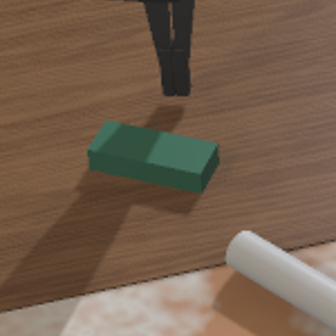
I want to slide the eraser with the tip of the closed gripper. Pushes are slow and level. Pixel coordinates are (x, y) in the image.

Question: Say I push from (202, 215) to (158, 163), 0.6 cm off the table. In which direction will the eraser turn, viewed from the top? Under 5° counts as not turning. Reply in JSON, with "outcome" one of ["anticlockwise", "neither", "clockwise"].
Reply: {"outcome": "anticlockwise"}
